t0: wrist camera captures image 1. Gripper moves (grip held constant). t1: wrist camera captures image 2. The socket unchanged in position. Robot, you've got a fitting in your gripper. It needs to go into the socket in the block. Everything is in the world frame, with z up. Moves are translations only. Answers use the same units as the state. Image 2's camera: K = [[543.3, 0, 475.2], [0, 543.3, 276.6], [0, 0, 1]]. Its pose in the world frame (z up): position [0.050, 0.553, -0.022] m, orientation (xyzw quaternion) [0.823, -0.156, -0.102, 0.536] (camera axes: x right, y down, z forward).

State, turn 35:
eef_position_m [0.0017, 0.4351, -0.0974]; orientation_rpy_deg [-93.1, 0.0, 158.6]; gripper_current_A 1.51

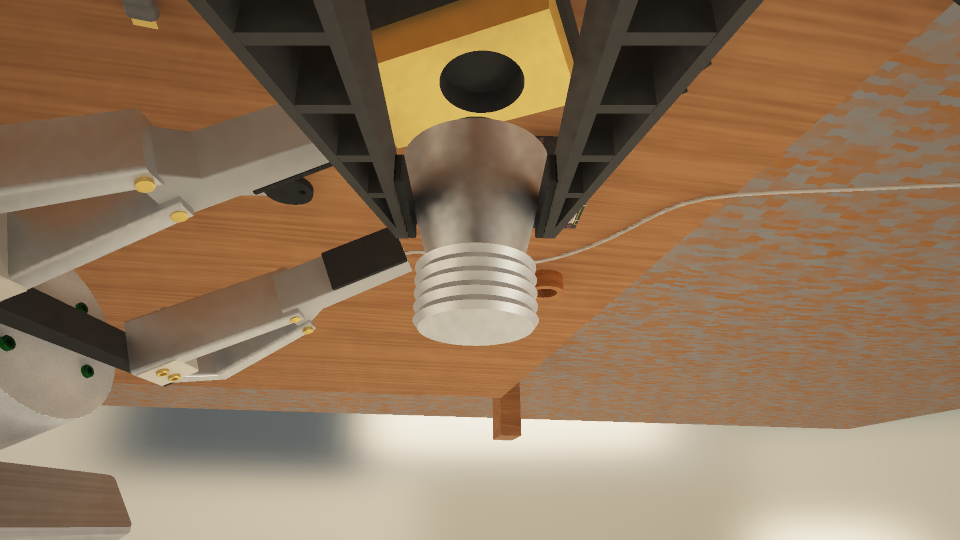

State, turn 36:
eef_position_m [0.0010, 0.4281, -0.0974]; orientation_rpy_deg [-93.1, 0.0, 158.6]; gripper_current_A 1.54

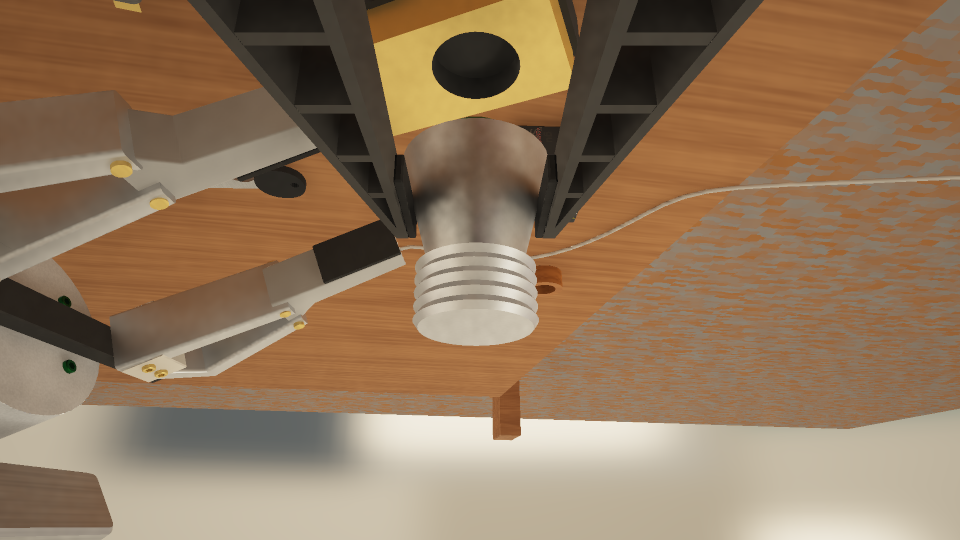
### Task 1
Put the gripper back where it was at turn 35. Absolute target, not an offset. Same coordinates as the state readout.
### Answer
[0.0017, 0.4351, -0.0974]
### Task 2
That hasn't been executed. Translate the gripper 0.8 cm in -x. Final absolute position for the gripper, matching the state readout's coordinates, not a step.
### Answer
[-0.0070, 0.4281, -0.0974]
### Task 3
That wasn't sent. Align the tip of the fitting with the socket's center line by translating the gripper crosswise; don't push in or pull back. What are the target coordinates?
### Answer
[0.0011, 0.4280, -0.0974]
